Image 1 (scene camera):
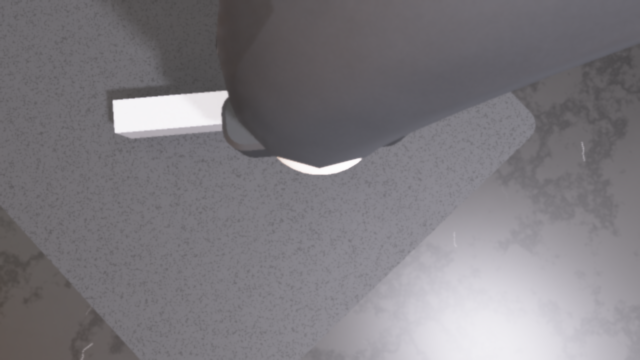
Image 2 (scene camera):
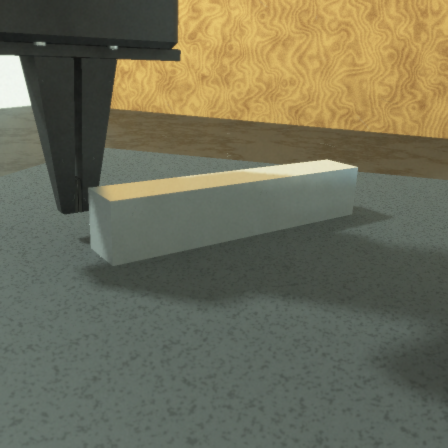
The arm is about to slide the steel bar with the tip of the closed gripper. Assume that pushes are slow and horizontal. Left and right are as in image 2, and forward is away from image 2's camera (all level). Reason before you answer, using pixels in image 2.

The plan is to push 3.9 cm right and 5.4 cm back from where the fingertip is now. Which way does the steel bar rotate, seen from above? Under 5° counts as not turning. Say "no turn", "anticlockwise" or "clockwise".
Center of mass: (239, 203)
Path: (77, 211) to (133, 252)
Looking along the push, its line passes 8.2 cm right of the center of mass.
Pushing on the right turns it counterclockwise.
Answer: anticlockwise
